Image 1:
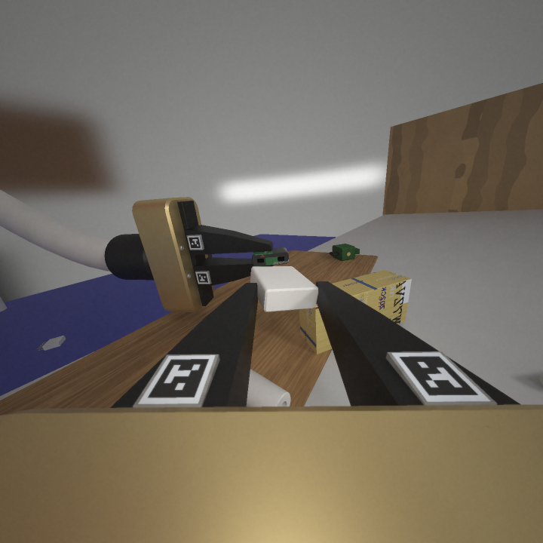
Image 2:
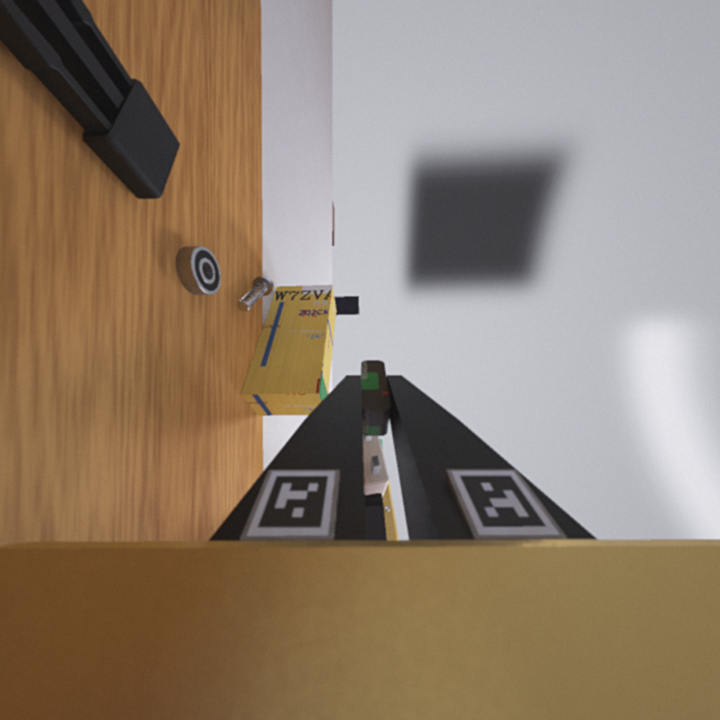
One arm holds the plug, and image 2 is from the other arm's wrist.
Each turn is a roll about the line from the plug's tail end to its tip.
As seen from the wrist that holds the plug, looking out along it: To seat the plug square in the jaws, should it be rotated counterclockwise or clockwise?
counterclockwise
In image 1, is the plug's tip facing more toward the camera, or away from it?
away
